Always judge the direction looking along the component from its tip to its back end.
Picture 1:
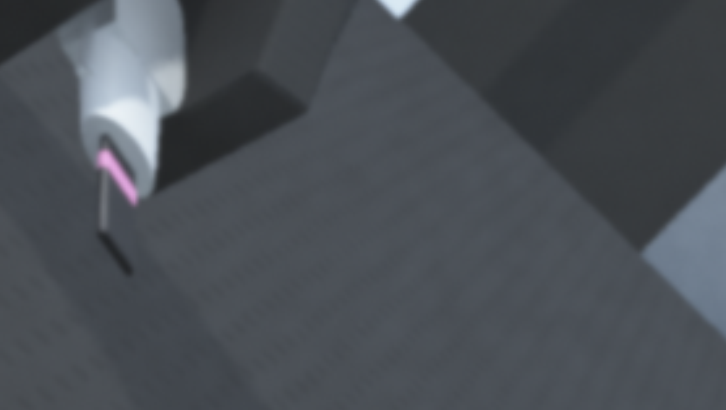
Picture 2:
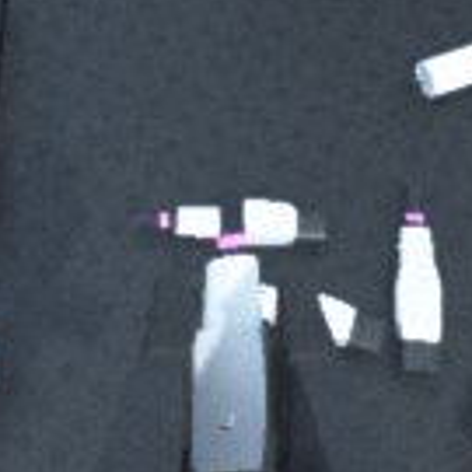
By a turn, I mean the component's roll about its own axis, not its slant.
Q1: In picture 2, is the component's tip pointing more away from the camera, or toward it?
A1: away
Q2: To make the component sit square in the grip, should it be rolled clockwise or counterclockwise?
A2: counterclockwise
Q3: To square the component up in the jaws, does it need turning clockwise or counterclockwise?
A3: counterclockwise
